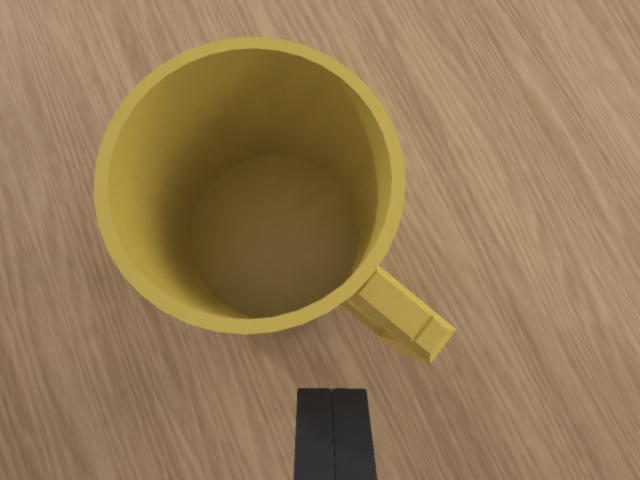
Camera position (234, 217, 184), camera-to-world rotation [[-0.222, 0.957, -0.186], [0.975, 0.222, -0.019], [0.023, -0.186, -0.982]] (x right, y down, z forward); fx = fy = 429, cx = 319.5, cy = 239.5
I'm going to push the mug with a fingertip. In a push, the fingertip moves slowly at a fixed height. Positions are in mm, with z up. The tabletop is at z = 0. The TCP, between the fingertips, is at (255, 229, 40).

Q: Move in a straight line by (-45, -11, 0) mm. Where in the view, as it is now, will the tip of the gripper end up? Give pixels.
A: (328, 252)

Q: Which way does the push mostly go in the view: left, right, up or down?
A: up

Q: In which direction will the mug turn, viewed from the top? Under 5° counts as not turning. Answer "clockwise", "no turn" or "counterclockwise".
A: counterclockwise

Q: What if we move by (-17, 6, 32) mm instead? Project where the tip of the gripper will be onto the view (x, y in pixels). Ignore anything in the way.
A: (374, 356)

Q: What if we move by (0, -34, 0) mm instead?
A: (226, 371)
